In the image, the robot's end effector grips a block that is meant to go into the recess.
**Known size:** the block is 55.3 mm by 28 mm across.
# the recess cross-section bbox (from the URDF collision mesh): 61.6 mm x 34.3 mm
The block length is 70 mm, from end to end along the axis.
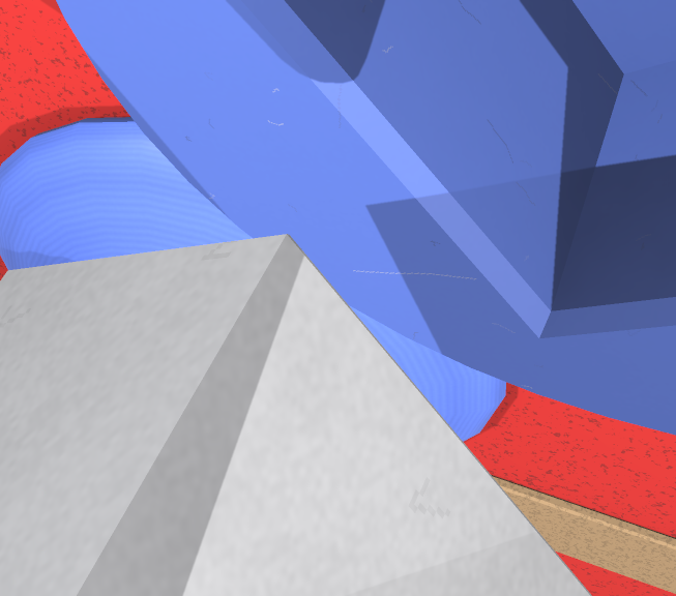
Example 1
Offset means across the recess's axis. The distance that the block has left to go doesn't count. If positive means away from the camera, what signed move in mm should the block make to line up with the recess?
-4.1 mm
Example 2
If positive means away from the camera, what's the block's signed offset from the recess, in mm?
+4.1 mm
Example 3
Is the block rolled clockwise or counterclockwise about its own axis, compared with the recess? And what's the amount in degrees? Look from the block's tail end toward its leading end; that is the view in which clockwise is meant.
clockwise, 1 deg
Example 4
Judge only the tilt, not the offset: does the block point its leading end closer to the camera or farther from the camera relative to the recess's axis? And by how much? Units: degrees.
farther, 1 deg
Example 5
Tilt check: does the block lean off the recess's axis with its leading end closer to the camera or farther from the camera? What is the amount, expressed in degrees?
farther, 1 deg
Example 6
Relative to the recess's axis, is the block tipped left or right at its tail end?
left
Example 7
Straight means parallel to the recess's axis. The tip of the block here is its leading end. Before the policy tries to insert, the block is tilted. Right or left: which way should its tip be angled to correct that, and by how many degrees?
Left, 5 degrees
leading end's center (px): (364,499)
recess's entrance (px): (543,95)
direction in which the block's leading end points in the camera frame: [0.48, -0.76, 0.44]
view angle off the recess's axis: 48 deg
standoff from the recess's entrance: 38.4 mm
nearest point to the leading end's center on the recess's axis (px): (405,491)
